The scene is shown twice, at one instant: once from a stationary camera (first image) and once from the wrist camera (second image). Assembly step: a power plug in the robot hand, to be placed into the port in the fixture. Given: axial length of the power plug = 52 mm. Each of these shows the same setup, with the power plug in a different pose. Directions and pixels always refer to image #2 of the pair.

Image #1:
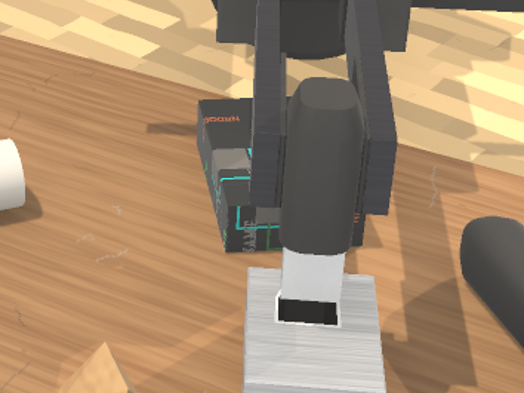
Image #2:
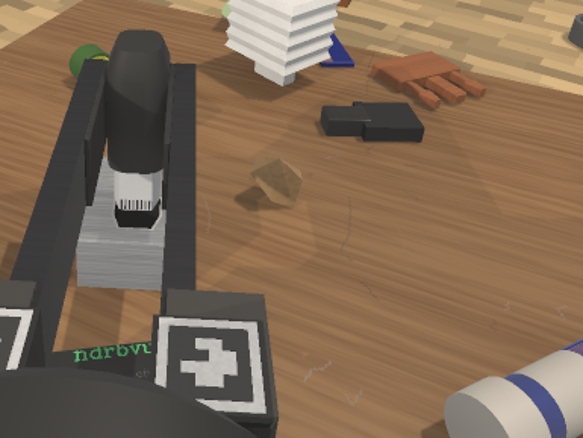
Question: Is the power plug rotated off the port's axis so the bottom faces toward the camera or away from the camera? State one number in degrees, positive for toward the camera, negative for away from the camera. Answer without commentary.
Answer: 0

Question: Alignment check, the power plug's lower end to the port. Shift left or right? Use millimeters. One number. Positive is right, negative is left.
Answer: 0

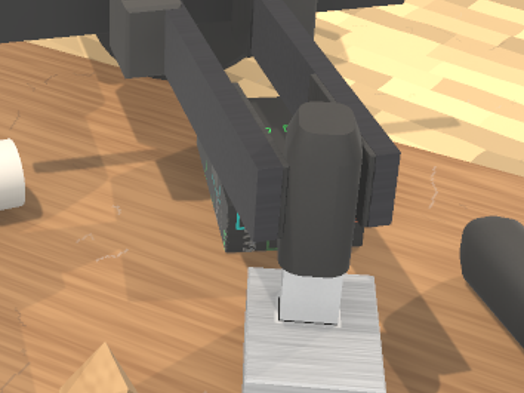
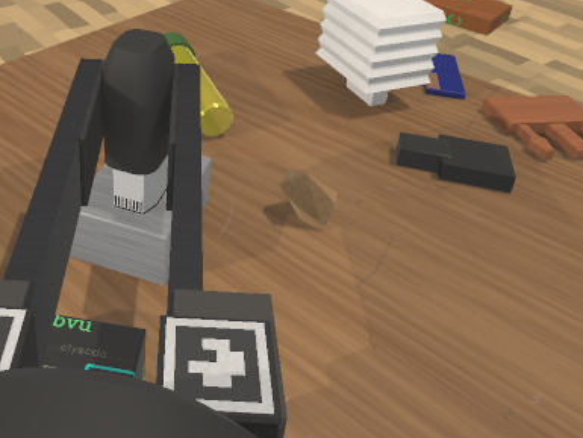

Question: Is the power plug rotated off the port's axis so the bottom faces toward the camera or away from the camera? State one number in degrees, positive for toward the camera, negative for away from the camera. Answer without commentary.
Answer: 0

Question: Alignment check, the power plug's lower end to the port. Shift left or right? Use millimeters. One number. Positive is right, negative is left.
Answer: 0

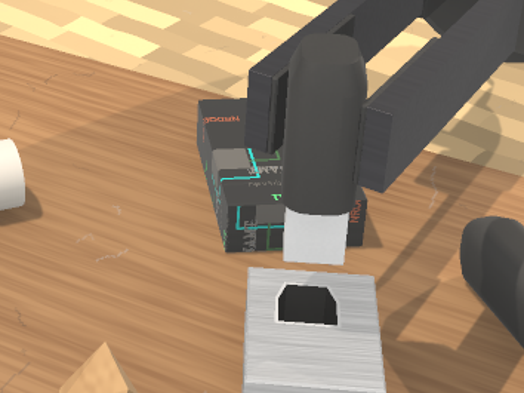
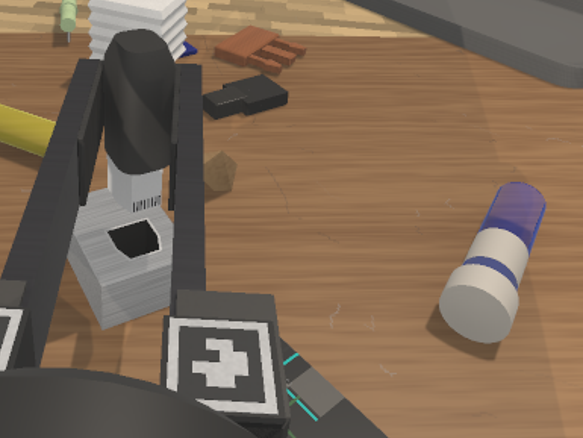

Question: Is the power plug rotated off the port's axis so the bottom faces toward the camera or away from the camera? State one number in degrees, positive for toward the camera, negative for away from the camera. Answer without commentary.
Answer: 0

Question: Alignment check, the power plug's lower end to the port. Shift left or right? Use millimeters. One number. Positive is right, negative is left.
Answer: 0

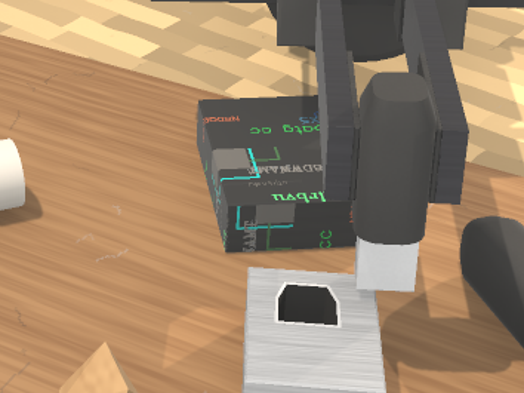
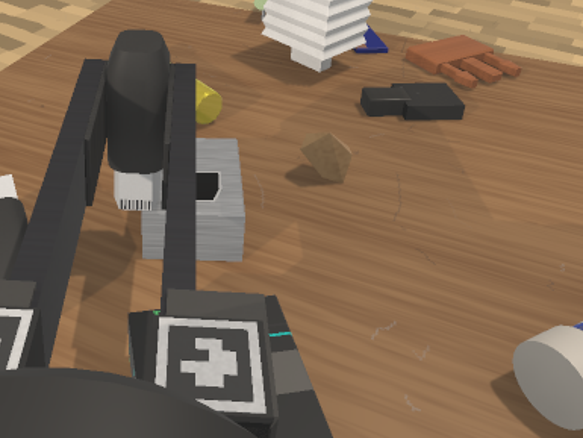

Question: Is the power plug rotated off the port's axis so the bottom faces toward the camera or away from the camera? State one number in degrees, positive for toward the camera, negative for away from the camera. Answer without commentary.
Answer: -1

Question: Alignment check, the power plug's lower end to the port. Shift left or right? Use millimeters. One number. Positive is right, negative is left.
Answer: 19

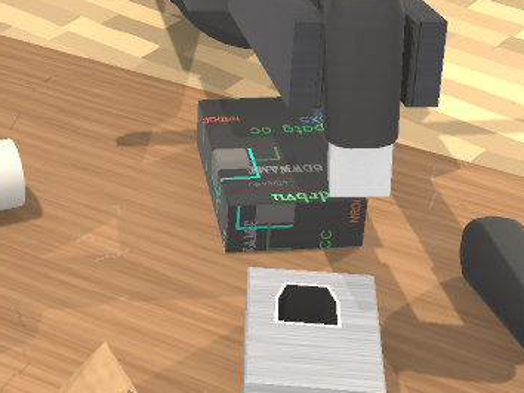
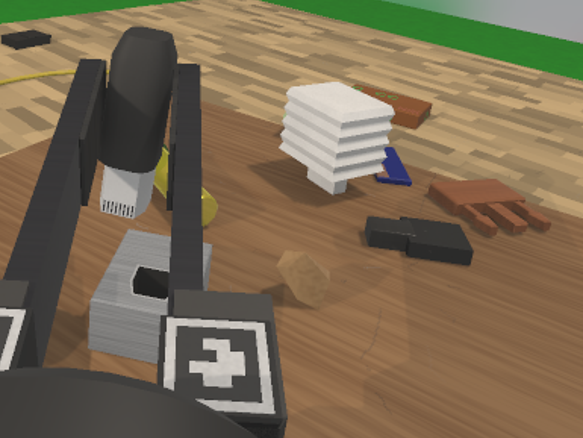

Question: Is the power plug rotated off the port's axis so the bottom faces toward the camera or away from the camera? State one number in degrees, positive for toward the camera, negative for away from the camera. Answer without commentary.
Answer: 2

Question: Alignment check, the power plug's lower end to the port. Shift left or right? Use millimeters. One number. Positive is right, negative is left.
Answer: 11

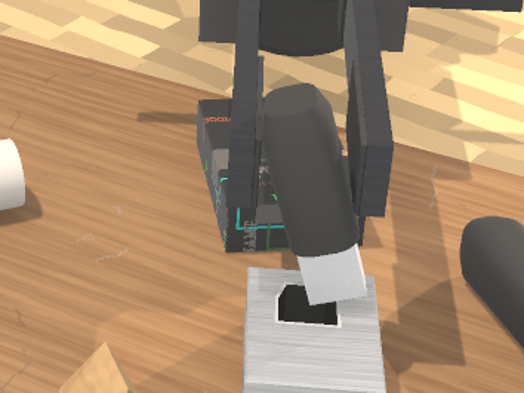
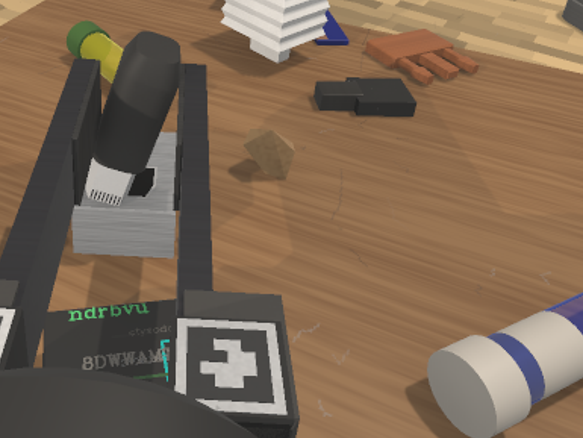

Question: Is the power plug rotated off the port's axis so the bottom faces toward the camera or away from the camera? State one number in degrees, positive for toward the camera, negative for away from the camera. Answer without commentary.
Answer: -4

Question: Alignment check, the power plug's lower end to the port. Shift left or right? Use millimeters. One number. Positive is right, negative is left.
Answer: 8
